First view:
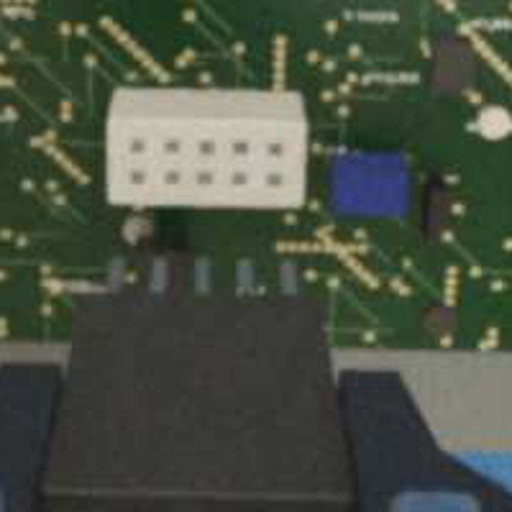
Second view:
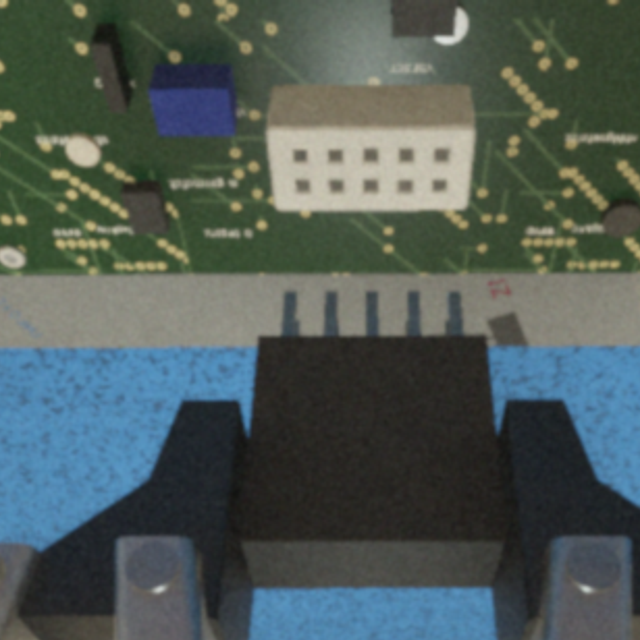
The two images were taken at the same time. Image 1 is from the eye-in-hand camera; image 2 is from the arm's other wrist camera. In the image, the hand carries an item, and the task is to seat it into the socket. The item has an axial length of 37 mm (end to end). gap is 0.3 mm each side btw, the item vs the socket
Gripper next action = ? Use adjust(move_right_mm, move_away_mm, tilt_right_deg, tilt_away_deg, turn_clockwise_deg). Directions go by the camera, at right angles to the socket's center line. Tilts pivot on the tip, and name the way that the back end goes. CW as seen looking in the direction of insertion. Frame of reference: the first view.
adjust(0.2, -0.2, 0, 0, 0)
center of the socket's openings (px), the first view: (206, 164)
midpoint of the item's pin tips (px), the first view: (202, 283)
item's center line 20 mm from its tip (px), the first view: (199, 404)
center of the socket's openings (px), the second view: (371, 171)
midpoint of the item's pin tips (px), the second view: (372, 310)
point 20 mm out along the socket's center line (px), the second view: (371, 266)
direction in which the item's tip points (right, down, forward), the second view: [0.00, -0.84, 0.54]
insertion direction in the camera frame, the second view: [0.00, -0.84, 0.54]
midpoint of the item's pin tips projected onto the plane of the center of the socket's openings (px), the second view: (372, 170)
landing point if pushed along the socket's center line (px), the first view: (205, 165)
